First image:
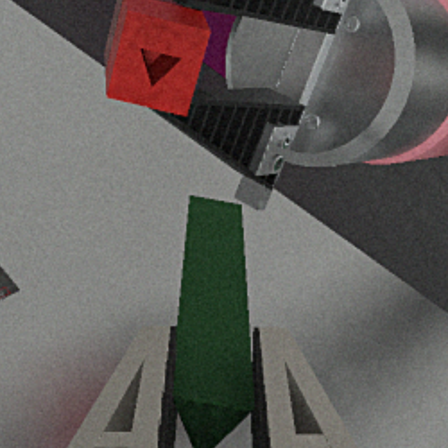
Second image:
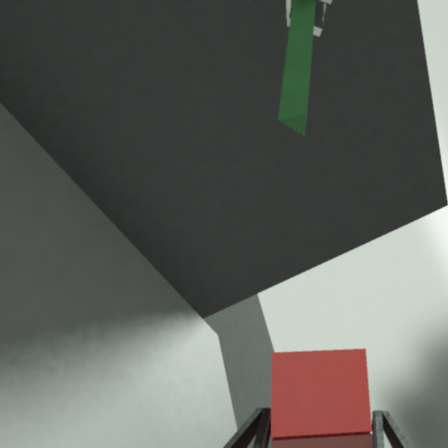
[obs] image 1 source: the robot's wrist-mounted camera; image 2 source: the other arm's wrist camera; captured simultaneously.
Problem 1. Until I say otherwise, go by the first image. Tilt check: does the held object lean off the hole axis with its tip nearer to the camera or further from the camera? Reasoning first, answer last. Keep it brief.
If it were straight, the held object would be seen about 28° from end-on
It's seen about 20° from end-on
Its back end leans 28 - 20 = 8° nearer to the camera, so its tip points further from the camera
Final answer: Further
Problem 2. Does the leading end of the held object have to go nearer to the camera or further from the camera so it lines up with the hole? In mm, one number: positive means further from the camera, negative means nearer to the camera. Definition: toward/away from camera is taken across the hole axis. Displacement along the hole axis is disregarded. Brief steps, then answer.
The first image: tip at (212, 213), hole at (157, 64)
The second image: tip at (296, 123), hole at (317, 359)
Let g be the gap along the axis, d the offset away from the first image's camera, and s the offset to the right in the first image
s ≈ 3.9 mm
In the first image it looks 27.2 mm out along the axis: 0.31 g + 0.95 d - 0.03 s = 27.2
In the second image it looks 67.9 mm out along the axis: 0.98 g + 0.11 d + 0.18 s = 67.9
Solving: g = 67.8 mm, d = 6.6 mm
Final answer: -6.6
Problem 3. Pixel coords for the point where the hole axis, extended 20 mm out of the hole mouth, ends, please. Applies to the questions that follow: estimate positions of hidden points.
(163, 92)
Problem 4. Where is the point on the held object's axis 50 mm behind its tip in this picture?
(209, 348)
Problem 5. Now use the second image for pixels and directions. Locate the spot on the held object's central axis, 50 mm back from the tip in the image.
(305, 24)
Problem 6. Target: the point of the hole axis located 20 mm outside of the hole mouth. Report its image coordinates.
(315, 284)
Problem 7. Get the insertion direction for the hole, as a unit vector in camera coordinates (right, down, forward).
[0.07, 0.90, -0.42]
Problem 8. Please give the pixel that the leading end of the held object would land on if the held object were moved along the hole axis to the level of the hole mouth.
(300, 354)
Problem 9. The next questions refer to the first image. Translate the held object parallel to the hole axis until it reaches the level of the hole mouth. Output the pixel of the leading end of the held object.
(179, 87)
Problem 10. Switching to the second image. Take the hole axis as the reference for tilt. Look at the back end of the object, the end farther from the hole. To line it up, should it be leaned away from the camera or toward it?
Toward it
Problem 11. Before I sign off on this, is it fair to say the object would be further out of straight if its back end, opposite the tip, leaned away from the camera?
Yes
